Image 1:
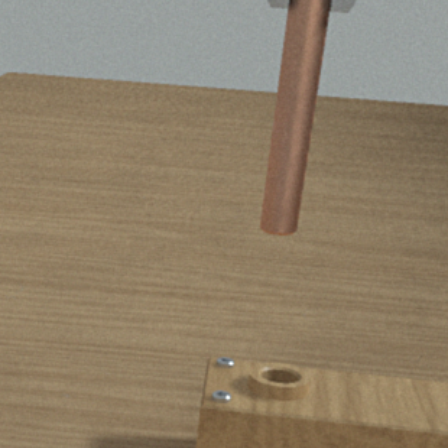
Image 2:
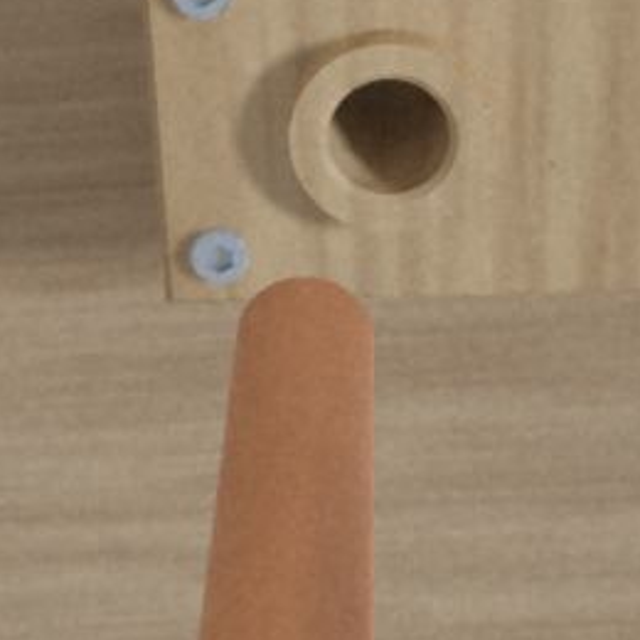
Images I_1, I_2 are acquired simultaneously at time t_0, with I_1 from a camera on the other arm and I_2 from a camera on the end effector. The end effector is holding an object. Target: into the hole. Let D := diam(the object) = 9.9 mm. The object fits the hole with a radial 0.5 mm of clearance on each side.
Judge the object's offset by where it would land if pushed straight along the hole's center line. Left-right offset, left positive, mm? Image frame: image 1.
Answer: 6 mm

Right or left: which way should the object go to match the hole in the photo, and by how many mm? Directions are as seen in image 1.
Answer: Right, 6 mm

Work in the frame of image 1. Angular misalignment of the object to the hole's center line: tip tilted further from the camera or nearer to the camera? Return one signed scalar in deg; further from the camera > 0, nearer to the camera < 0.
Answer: 0

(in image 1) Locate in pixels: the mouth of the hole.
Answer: (280, 374)

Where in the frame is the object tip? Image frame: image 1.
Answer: (278, 231)

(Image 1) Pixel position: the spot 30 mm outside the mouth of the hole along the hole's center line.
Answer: (295, 272)

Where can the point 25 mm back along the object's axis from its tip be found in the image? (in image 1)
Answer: (291, 131)

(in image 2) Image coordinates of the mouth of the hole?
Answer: (388, 140)

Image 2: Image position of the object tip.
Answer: (305, 334)

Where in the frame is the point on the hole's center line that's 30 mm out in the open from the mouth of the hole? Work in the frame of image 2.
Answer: (391, 279)

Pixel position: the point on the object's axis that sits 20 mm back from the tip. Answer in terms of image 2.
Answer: (297, 468)

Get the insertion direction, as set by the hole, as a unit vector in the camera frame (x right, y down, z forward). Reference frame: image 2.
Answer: [0.00, -0.46, 0.89]

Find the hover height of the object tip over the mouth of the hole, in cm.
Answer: 4.0

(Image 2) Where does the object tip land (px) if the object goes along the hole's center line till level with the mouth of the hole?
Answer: (317, 136)

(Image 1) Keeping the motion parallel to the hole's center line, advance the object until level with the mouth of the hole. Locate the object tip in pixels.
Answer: (258, 371)

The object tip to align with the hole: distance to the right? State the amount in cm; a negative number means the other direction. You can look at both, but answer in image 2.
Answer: 0.6
